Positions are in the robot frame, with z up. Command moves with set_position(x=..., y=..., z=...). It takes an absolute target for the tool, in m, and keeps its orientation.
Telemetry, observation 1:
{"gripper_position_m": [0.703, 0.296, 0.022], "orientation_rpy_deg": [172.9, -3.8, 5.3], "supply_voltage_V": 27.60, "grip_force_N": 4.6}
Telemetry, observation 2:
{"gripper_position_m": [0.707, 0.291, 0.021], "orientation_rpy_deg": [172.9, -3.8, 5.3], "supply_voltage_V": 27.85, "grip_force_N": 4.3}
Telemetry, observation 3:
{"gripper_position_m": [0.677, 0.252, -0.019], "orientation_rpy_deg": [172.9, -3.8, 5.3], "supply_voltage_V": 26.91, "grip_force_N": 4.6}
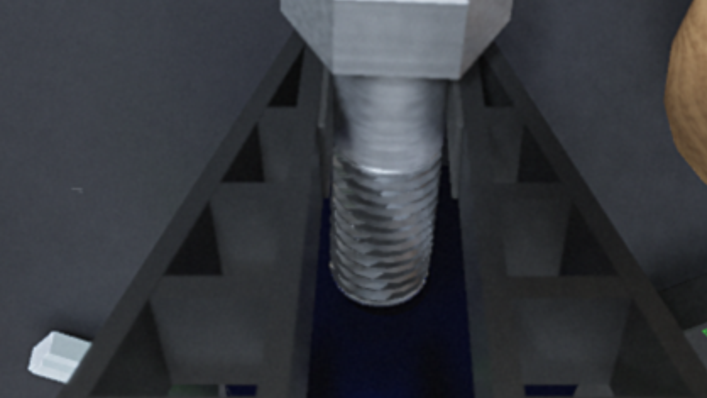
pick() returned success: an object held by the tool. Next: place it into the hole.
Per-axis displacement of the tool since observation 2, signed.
[-0.030, -0.039, -0.040]
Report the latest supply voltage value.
26.91 V
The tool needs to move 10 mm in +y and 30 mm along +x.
set_position(x=0.707, y=0.262, z=-0.019)
